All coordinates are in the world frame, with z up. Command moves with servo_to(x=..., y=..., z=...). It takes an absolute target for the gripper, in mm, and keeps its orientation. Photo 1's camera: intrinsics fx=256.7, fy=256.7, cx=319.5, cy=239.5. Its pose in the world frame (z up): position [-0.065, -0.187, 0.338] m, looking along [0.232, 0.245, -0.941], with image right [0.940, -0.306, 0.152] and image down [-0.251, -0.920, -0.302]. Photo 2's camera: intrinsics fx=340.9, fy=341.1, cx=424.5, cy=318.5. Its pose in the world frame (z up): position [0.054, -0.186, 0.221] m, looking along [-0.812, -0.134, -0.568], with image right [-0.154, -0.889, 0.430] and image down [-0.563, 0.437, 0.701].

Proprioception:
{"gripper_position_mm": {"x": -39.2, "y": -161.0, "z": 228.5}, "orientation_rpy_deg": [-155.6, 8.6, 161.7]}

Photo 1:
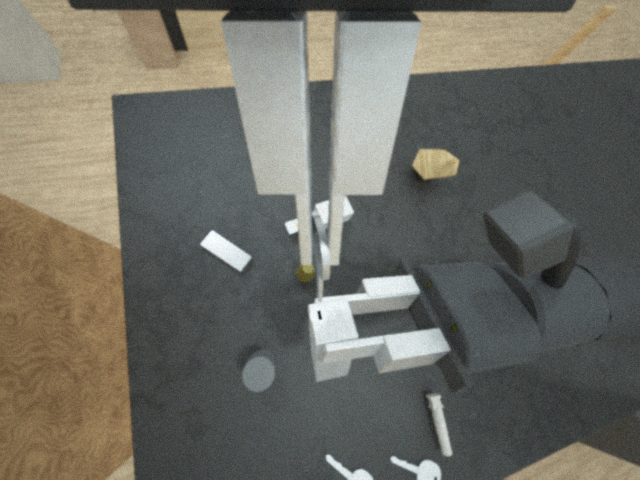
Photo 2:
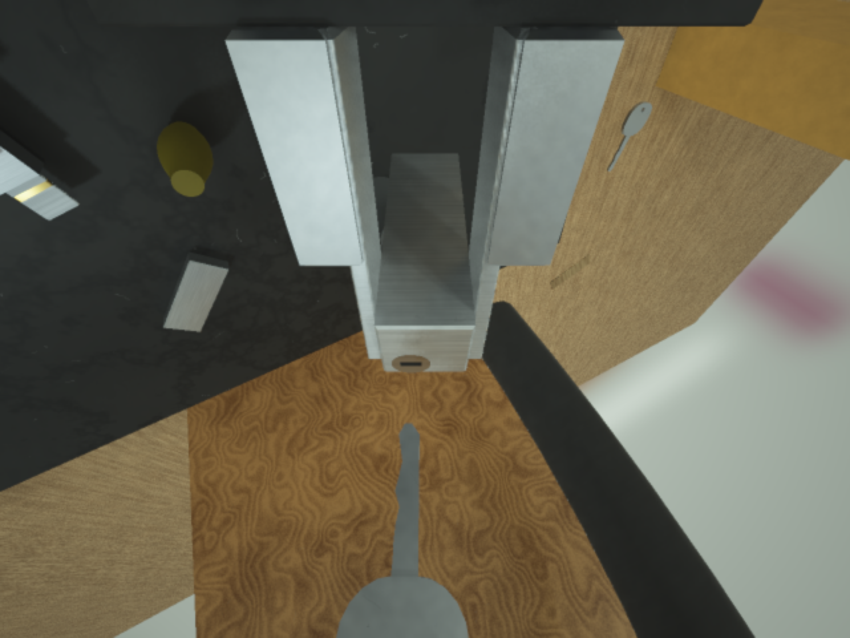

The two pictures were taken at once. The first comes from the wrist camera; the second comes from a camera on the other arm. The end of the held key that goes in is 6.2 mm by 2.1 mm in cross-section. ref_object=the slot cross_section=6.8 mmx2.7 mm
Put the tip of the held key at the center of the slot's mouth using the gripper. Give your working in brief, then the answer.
Now at {"x": -39.2, "y": -161.0, "z": 228.5}
Move by {"x": 0.0, "y": -8.4, "z": -16.8}
x: -39.2 + 0.0 = -39.2
y: -161.0 - 8.4 = -169.4
z: 228.5 - 16.8 = 211.7
Answer: servo_to(x=-39.2, y=-169.4, z=211.7)

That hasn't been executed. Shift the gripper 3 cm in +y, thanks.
servo_to(x=-39.2, y=-131.0, z=228.5)
